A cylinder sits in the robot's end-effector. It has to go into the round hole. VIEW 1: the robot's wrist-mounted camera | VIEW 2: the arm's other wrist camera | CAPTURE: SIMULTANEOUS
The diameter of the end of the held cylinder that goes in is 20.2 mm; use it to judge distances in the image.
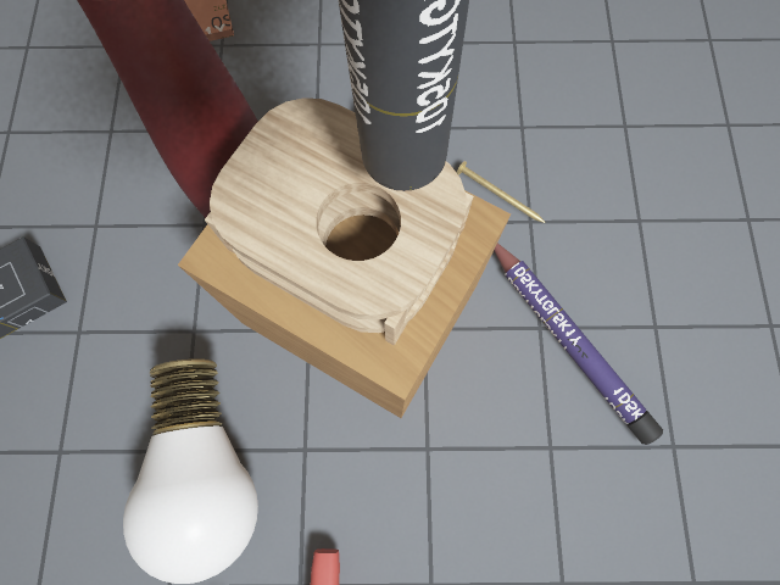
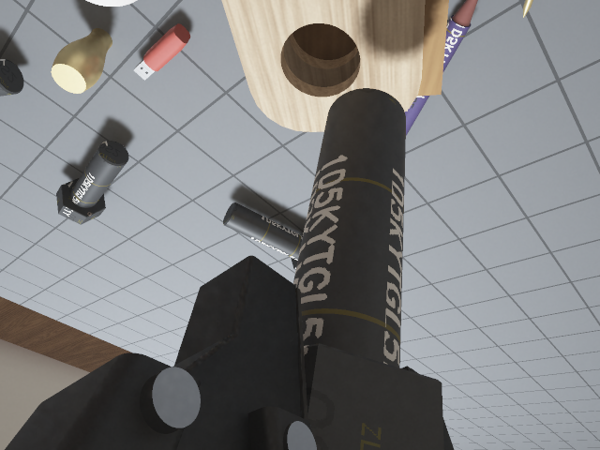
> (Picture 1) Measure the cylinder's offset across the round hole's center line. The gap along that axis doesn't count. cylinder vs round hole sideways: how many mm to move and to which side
12.3 mm, left
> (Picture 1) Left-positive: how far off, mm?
-12.3 mm
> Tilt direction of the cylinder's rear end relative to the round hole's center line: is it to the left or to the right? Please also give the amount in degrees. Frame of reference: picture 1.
1 deg left
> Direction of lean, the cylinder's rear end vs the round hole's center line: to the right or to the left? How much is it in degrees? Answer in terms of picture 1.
1 deg left
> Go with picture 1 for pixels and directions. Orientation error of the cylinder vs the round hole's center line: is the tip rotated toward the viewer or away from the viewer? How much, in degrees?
1 deg away
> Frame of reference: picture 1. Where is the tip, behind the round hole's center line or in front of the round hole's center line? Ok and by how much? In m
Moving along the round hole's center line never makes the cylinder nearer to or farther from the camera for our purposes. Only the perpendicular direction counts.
0.0079 m behind
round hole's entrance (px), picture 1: (358, 220)
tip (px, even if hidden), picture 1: (404, 154)
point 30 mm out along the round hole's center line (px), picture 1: (350, 163)
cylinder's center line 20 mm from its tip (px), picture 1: (404, 104)
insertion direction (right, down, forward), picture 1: [0.01, 0.29, 0.96]
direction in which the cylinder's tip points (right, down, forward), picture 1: [0.03, 0.27, 0.96]
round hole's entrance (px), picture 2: (320, 62)
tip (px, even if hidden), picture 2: (366, 119)
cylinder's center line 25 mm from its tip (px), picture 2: (358, 189)
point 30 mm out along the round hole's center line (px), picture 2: (306, 131)
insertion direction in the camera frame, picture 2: [0.13, -0.78, 0.61]
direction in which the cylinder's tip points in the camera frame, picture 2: [0.17, -0.78, 0.60]
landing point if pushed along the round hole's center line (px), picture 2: (368, 77)
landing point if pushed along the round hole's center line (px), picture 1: (402, 191)
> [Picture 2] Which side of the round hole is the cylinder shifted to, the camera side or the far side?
The far side, 2.9 mm.
